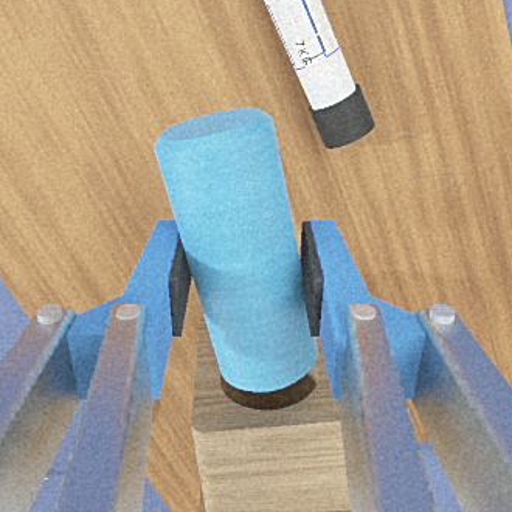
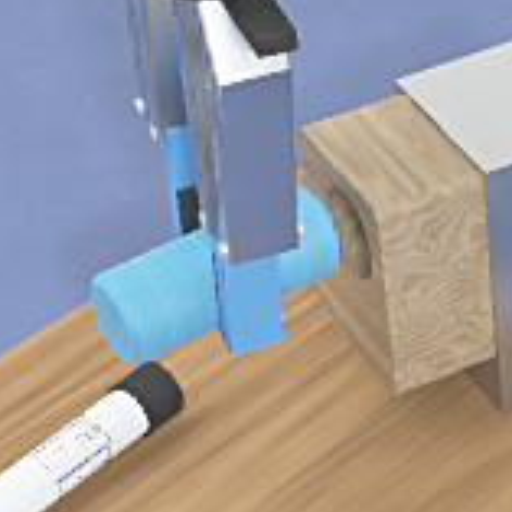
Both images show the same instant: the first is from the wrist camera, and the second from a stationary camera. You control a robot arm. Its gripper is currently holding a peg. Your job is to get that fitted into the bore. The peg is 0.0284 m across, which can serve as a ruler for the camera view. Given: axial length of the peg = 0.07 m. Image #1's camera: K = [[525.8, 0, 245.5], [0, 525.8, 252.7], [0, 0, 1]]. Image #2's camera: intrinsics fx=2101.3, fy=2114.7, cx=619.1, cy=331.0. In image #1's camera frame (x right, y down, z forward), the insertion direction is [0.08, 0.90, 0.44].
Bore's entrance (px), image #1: (268, 375)
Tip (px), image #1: (269, 362)
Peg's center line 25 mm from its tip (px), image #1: (251, 289)
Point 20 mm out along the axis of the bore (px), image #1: (264, 320)
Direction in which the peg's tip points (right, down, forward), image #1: [0.21, 0.88, 0.43]
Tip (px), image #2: (319, 227)
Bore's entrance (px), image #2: (349, 233)
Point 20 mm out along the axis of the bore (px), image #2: (289, 255)
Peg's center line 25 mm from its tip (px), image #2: (247, 260)
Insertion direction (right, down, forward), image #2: [0.85, -0.35, 0.40]
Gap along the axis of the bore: 9.3 mm
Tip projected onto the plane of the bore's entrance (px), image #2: (347, 217)
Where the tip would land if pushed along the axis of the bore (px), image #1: (271, 387)
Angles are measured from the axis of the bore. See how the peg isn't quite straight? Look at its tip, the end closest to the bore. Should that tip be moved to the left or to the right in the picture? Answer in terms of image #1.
Left
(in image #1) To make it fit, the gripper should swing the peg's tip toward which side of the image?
Left
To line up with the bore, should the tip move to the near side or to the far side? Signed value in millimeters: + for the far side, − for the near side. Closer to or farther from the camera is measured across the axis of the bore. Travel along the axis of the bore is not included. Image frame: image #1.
+5.8
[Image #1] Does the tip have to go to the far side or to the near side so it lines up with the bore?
Far side
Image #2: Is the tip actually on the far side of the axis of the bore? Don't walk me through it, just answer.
No
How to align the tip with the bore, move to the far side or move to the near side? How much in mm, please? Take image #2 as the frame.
Far side, 3.2 mm
